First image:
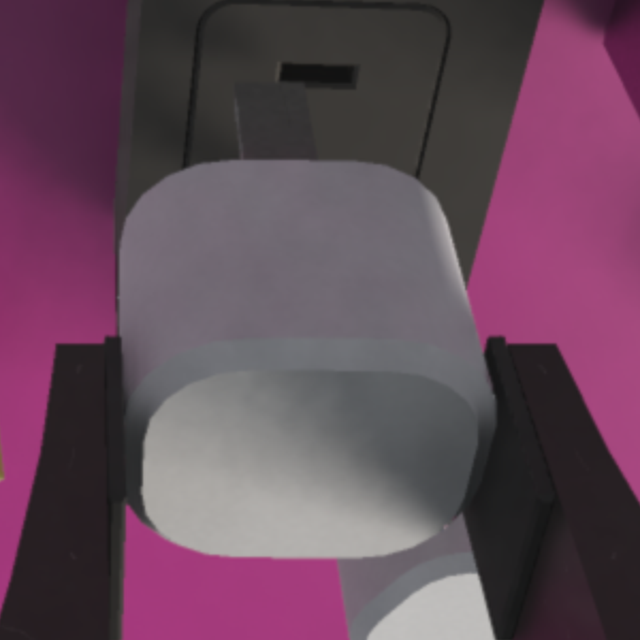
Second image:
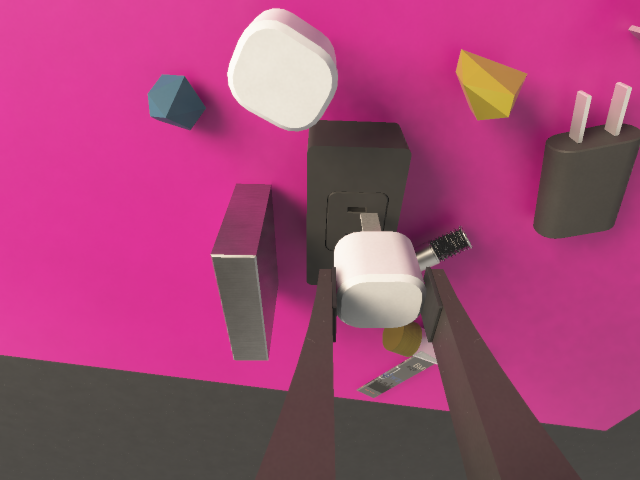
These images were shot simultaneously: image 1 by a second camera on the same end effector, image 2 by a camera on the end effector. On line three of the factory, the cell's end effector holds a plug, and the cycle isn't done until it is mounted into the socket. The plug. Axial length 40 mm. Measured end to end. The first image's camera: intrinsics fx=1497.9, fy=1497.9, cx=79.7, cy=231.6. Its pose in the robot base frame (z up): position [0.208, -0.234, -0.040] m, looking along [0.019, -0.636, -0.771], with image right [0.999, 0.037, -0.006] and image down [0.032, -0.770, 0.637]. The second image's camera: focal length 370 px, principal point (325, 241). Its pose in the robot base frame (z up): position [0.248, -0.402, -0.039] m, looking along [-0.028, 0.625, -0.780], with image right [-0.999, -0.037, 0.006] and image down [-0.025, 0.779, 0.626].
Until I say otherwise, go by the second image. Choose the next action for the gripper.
Roll the plug 2 degrees clockwise, as seen from its rear end. Move the plug 4 mm left and 1 mm closer to the camera. Then push it straight in.
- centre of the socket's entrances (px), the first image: (307, 131)
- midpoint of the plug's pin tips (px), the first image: (262, 142)
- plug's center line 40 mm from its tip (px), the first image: (306, 467)
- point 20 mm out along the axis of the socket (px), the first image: (334, 269)
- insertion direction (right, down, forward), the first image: [0.01, -0.64, 0.77]
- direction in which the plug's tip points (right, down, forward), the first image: [0.01, -0.64, 0.77]
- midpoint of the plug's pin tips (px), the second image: (367, 227)
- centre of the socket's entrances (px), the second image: (355, 223)
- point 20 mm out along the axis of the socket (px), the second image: (359, 257)
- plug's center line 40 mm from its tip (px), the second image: (380, 305)
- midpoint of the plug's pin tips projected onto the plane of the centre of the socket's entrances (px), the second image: (366, 224)
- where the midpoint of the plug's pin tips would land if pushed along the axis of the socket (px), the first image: (260, 129)
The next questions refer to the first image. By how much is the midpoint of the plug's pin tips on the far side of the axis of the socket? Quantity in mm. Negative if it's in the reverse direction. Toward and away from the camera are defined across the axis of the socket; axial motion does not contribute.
-1
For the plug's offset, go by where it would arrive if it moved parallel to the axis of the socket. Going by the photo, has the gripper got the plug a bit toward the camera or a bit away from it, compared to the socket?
A bit toward the camera, 1 mm.
